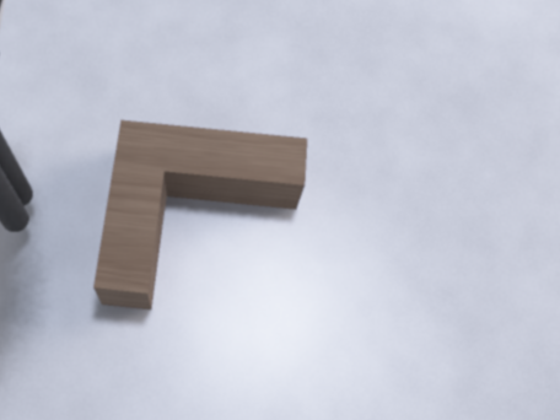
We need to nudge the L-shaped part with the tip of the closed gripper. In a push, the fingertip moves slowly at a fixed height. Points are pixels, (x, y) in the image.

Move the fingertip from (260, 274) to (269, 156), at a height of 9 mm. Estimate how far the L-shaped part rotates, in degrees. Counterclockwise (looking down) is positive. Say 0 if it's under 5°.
29

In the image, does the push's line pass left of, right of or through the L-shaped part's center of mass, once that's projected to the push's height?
Right of it

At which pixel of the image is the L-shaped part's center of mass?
(180, 193)

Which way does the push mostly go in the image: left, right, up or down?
up
